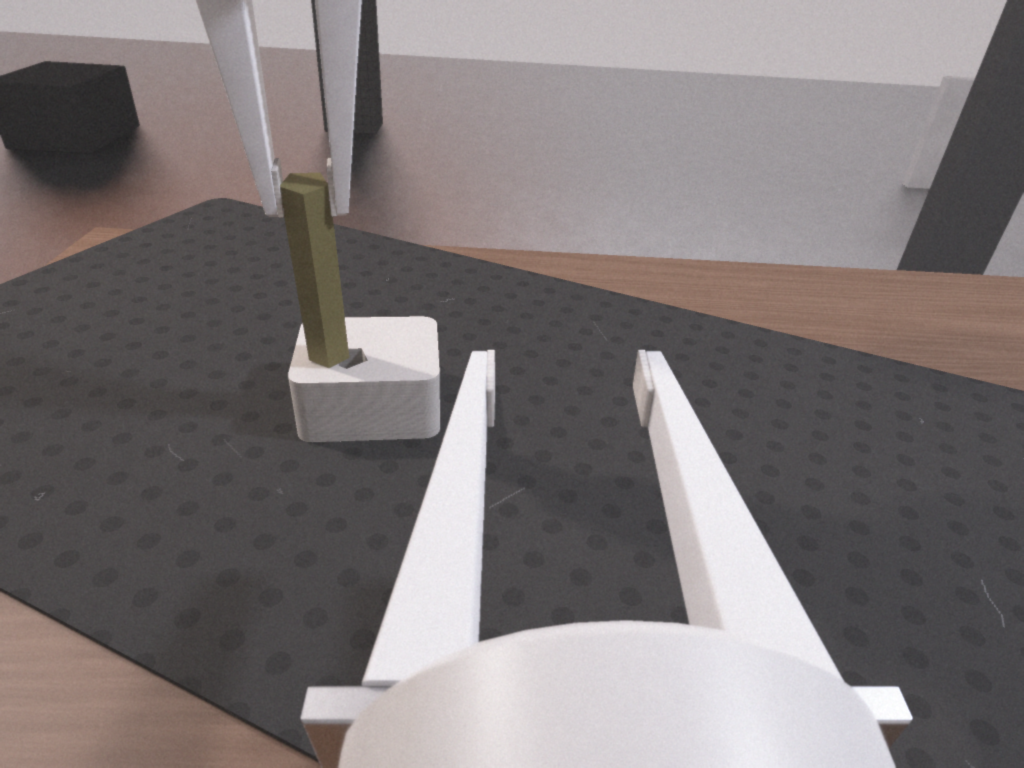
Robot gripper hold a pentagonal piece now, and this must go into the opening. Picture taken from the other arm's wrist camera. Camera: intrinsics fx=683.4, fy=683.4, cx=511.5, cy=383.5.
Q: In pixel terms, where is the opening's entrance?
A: (348, 357)

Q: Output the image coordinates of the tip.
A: (329, 354)

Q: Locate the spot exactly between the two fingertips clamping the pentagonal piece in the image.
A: (308, 210)

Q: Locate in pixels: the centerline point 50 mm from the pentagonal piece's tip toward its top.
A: (315, 256)

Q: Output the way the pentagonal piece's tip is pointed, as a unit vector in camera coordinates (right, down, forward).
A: [-0.07, 0.73, 0.68]

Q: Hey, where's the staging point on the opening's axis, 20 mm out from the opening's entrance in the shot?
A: (344, 317)

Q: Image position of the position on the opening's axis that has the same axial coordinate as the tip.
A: (347, 354)

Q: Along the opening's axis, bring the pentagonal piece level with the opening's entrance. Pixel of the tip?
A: (329, 357)

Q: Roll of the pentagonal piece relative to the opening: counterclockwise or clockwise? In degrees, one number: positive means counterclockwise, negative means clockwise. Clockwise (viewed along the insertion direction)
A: +4

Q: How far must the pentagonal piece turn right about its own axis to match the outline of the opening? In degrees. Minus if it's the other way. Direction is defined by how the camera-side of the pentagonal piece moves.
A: -4

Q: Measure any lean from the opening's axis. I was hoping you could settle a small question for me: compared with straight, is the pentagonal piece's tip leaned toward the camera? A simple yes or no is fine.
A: No

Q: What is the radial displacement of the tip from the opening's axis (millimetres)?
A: 8 mm
